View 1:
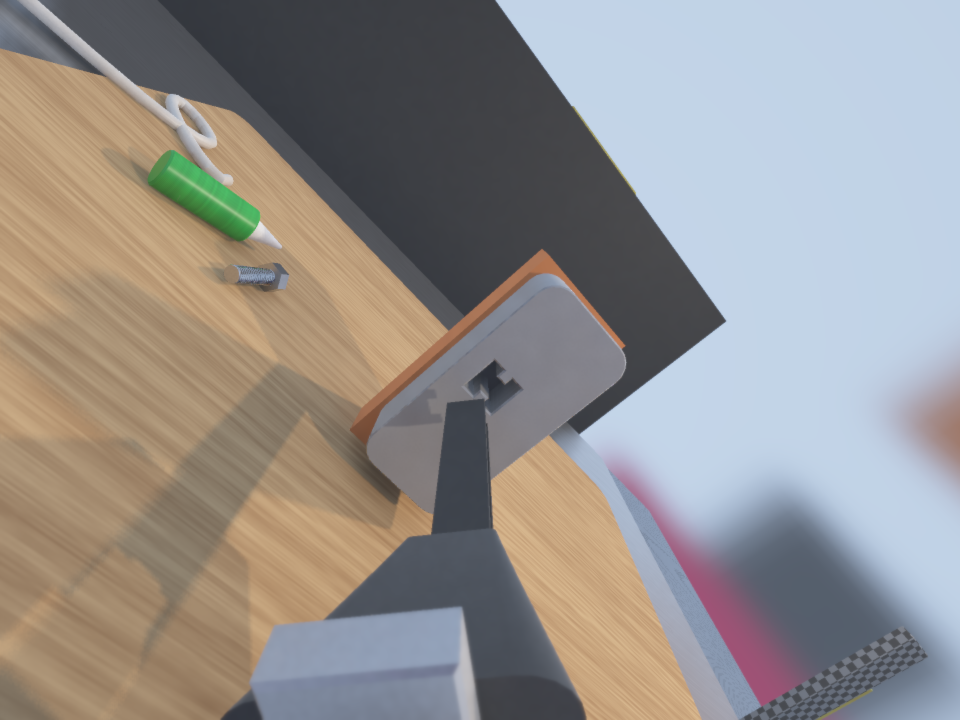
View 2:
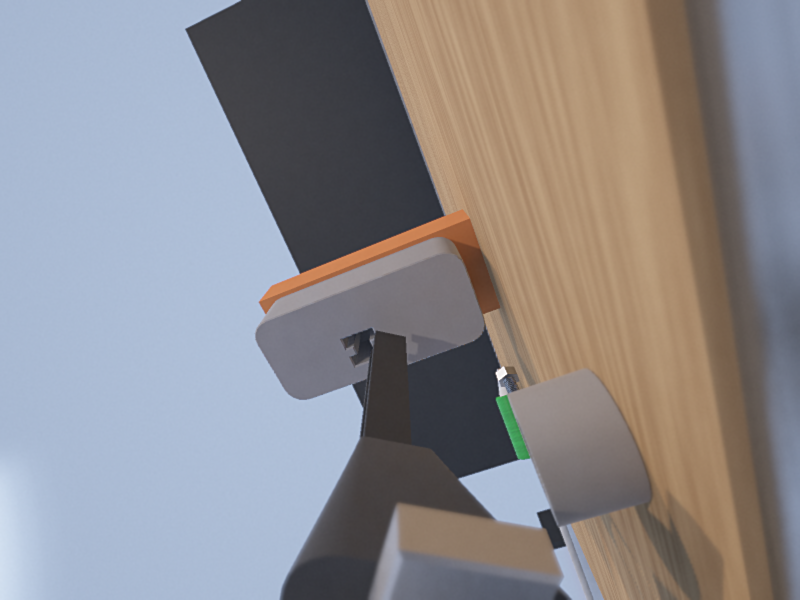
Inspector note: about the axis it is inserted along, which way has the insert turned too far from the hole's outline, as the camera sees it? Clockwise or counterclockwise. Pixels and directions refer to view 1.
clockwise
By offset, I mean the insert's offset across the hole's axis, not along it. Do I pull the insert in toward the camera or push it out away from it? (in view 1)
Pull it in toward the camera, 8 mm.
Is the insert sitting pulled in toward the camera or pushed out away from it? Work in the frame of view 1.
Pushed out away from the camera, 8 mm.
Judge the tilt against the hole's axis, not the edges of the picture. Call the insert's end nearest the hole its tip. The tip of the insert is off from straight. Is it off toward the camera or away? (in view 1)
toward
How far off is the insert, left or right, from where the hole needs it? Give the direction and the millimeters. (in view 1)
9 mm left
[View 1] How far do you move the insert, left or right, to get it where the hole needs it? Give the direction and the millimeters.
9 mm right
